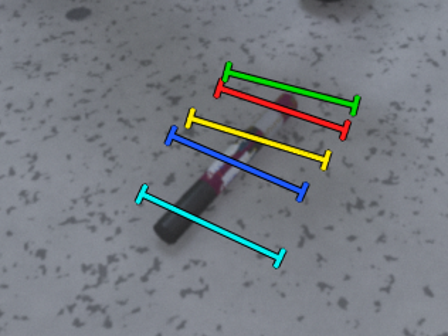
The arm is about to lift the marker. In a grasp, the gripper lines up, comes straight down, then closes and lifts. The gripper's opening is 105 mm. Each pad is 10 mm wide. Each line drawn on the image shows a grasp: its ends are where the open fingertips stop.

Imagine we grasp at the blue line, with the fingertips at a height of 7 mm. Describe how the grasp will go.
It's held firmly, and lifts cleanly.
